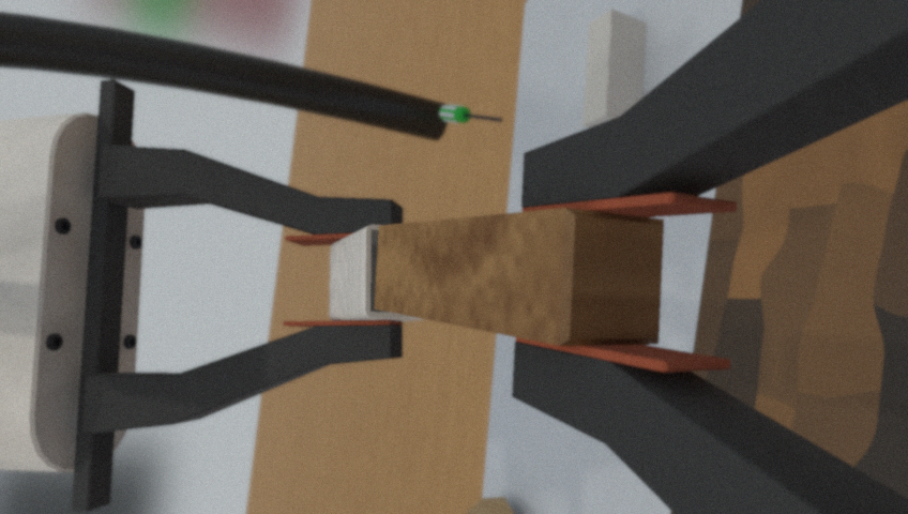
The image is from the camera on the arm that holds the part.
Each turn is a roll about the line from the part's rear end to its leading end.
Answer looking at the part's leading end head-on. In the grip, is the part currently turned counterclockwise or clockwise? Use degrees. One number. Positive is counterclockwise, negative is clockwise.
0
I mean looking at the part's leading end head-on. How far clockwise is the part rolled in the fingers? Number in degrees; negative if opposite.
0
